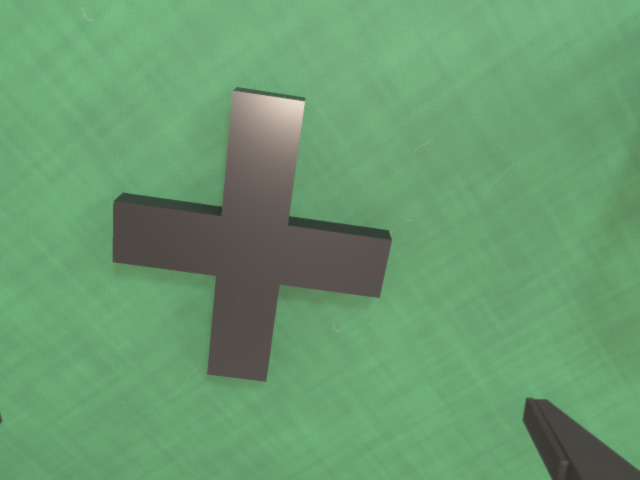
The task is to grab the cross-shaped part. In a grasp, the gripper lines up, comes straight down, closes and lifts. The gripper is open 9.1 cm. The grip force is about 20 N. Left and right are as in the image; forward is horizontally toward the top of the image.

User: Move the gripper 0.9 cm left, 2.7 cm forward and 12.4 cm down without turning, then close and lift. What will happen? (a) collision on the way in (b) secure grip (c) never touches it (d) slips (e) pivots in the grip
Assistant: b
